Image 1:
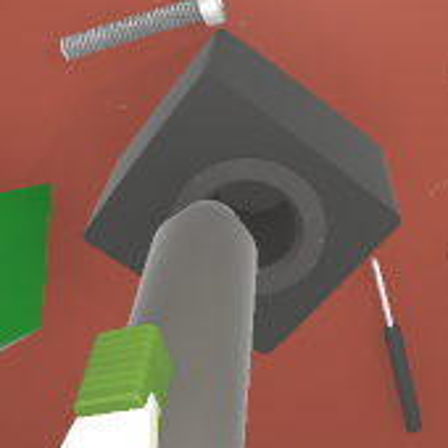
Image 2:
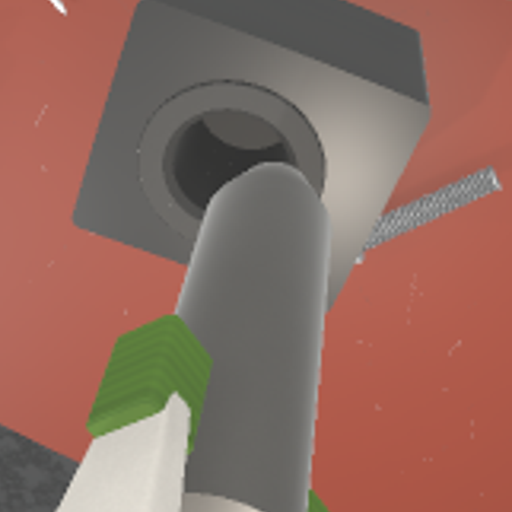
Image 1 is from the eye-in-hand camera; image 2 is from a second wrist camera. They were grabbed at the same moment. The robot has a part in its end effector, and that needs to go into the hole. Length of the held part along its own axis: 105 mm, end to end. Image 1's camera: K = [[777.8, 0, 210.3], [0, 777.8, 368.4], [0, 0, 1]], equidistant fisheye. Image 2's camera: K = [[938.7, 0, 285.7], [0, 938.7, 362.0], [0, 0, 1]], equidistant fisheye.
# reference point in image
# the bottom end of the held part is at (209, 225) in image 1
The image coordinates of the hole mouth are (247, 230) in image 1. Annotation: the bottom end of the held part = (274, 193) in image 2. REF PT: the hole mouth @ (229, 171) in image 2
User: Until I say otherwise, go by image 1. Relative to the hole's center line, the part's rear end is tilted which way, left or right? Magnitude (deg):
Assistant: 0°
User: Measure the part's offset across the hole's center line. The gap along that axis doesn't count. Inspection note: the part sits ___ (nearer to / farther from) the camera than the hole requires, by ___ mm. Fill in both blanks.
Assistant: Nearer to, 3 mm
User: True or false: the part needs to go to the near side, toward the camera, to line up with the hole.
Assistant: False
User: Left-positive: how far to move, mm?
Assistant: -11 mm
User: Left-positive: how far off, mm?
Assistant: 11 mm
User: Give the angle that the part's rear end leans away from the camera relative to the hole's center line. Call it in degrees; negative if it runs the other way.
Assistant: 0
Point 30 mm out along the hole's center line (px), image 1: (242, 287)
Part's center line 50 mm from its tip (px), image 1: (189, 334)
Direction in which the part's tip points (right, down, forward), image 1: [0.08, -0.62, 0.78]
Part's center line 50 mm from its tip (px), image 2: (249, 324)
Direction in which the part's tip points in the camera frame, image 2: [0.08, -0.62, 0.78]
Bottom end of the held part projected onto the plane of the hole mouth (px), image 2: (277, 179)
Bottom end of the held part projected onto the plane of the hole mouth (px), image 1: (211, 214)
